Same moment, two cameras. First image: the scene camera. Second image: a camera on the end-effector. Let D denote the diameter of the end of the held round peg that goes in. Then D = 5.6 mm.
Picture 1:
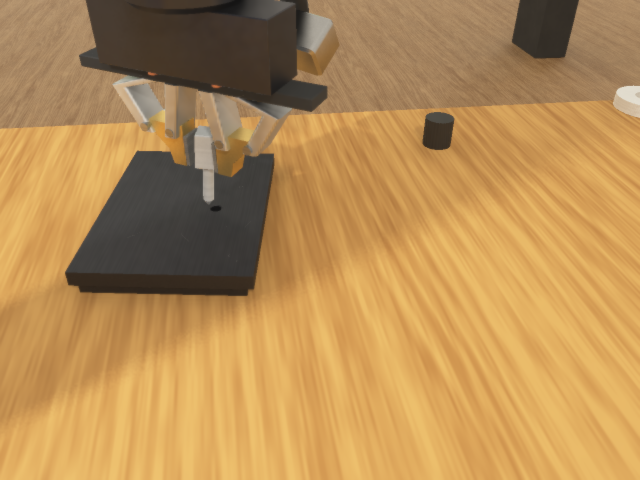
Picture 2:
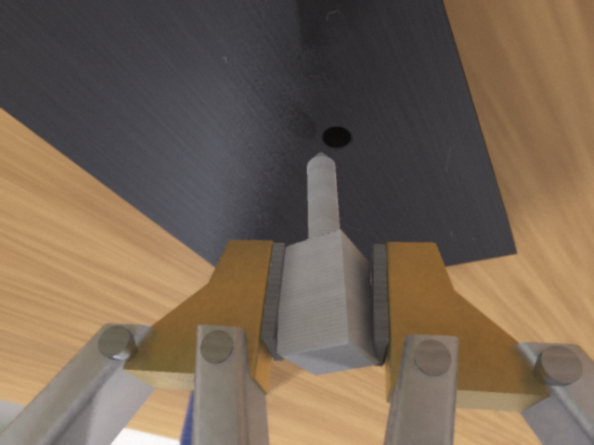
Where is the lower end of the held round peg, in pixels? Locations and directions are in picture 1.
[208, 203]
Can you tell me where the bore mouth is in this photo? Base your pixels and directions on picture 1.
[216, 208]
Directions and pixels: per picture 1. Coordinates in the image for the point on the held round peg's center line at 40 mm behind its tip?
[207, 136]
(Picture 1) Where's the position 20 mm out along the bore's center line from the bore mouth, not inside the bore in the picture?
[212, 175]
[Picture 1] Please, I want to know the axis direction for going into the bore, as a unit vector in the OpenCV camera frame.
[-0.02, 0.82, 0.57]
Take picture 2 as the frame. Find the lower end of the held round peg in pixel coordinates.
[320, 154]
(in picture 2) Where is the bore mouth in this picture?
[336, 139]
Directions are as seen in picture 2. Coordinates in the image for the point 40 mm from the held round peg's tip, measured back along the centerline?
[329, 343]
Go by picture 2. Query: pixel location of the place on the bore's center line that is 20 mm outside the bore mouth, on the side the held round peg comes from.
[332, 216]
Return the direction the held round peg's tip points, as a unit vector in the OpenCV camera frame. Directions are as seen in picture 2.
[0.00, -0.80, 0.59]
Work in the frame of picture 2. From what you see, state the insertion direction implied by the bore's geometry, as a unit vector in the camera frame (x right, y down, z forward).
[0.09, -0.81, 0.59]
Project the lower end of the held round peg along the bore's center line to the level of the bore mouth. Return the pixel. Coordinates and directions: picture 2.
[321, 145]
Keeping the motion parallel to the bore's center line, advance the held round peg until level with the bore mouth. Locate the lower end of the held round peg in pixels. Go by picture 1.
[209, 208]
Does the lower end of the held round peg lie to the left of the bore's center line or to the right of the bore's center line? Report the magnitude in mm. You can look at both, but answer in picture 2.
left, 3.0 mm
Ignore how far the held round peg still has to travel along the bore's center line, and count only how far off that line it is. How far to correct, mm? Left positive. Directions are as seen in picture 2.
-3.0 mm
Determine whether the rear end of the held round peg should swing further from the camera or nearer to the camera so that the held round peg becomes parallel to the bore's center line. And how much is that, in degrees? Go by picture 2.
0°
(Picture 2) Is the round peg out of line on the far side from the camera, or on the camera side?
On the far side from the camera, 1.9 mm.
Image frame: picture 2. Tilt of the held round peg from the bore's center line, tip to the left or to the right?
left
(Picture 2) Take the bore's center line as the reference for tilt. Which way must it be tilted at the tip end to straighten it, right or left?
right
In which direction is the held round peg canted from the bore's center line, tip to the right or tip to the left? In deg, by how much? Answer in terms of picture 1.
left, 4°
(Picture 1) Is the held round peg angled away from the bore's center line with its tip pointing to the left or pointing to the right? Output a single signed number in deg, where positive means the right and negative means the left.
-4
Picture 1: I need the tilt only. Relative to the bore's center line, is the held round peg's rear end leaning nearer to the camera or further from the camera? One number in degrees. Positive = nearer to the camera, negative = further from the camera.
3
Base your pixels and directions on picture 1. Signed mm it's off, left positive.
3.6 mm
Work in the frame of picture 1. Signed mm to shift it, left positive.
-3.6 mm
